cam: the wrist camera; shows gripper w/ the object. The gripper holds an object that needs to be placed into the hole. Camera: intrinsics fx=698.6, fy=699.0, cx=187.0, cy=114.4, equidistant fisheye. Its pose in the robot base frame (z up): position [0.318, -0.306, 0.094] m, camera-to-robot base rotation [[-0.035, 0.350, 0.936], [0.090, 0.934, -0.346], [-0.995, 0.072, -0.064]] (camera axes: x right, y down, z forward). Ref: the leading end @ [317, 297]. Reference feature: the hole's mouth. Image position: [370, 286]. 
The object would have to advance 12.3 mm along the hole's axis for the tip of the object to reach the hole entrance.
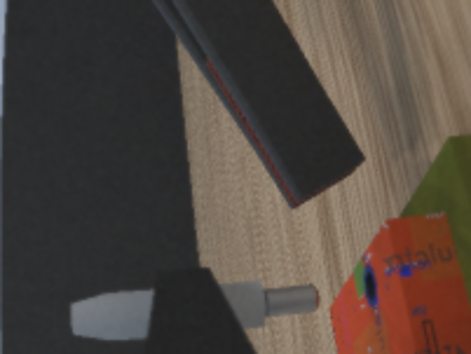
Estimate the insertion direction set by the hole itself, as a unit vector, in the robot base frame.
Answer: [0.00, 0.00, -1.00]
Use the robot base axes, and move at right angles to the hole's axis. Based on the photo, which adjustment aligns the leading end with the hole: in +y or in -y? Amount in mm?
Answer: 1.2 mm -y
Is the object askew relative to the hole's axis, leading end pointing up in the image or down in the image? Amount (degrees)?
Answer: 0 deg
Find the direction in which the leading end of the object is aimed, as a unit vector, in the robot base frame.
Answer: [0.00, 0.00, -1.00]
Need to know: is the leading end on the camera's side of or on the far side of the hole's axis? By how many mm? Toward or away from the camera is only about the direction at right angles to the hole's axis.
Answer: 3.8 mm to the camera's side
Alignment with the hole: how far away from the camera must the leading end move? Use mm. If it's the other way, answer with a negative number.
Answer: 3.8
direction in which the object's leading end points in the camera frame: [1.00, -0.07, 0.06]
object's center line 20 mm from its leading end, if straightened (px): [215, 308]
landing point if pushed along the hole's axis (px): [376, 289]
